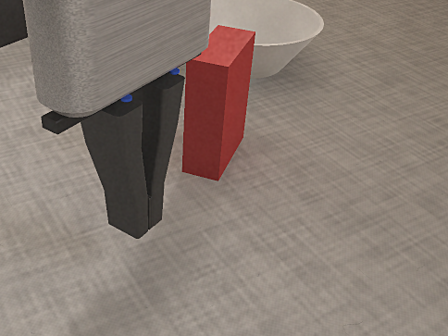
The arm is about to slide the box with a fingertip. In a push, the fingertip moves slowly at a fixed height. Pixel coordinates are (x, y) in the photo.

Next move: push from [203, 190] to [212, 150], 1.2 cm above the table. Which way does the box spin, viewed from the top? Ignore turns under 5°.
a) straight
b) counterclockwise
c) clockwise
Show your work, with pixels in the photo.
In the photo, it goes mostly up.
The center of mass is at [218, 102]. Projected to the push's height, it's at [215, 139].
The push's line passes through the center of mass.
Pushing up, through the center of mass, slides it with almost no turn.
Answer: a
